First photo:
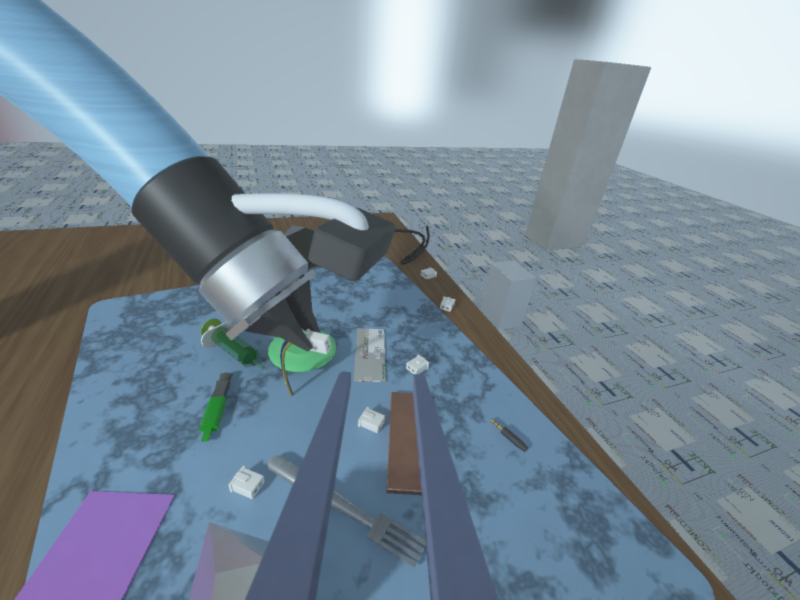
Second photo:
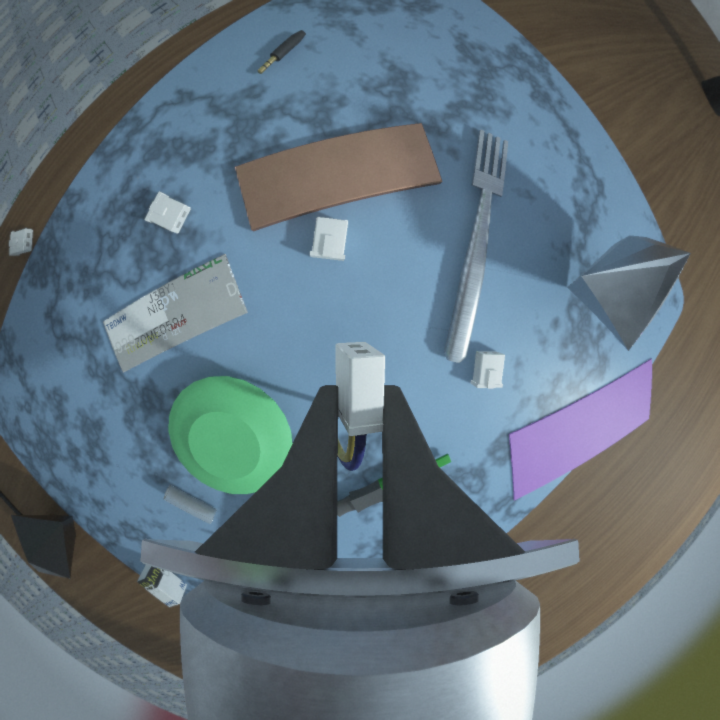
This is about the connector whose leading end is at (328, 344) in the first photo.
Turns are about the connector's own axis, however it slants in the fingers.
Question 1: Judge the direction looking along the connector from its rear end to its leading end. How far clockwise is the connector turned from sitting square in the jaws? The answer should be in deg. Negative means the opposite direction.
17
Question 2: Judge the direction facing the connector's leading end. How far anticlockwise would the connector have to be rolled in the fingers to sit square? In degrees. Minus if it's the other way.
-17
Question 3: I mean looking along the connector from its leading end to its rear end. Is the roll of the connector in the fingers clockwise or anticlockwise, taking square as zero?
Anticlockwise
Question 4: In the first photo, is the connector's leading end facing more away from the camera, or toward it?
Toward
